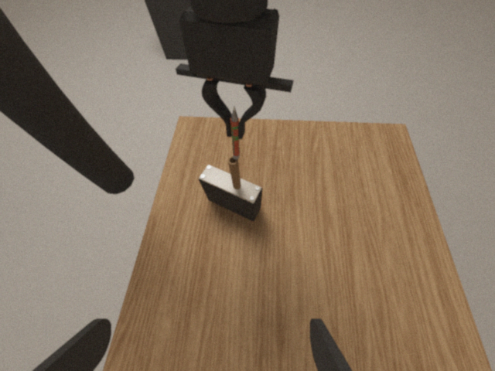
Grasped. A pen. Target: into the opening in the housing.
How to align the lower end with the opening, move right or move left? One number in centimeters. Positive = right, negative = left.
-0.50
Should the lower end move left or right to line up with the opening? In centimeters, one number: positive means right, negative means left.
-0.50
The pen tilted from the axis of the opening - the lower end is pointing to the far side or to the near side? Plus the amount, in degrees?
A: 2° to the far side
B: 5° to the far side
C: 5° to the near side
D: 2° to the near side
A
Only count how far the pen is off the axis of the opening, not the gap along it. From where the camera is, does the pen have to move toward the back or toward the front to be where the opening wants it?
front
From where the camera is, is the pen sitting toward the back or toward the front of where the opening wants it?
back
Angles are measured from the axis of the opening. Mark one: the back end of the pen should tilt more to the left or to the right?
left
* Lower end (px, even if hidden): [236, 157]
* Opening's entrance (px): [232, 160]
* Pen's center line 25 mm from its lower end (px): [235, 145]
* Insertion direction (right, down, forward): [0.03, 0.46, 0.89]
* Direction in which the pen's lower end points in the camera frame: [-0.02, 0.43, 0.90]
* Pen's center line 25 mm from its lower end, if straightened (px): [234, 145]
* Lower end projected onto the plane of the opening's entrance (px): [236, 157]
